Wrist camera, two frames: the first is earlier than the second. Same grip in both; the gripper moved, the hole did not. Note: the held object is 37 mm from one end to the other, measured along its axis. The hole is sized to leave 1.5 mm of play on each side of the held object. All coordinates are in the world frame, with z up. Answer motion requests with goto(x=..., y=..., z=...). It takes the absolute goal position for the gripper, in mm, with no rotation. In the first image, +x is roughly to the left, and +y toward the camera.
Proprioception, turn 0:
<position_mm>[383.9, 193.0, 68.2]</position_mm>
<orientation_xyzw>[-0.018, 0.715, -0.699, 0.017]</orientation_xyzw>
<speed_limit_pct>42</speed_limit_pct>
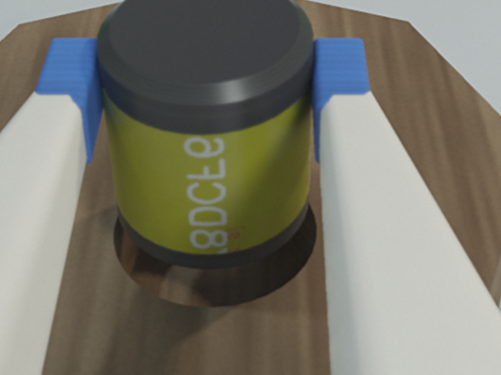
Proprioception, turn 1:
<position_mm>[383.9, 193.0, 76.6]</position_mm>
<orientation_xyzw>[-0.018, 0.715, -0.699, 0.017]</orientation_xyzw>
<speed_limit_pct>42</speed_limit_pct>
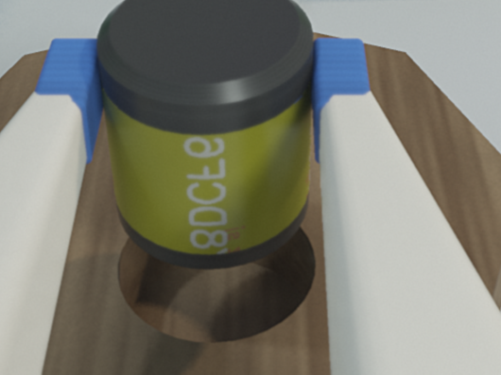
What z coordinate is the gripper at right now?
76.6 mm
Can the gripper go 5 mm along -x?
goto(x=378.9, y=193.0, z=76.6)
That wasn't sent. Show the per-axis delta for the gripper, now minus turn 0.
[0.0, 0.0, 8.4]
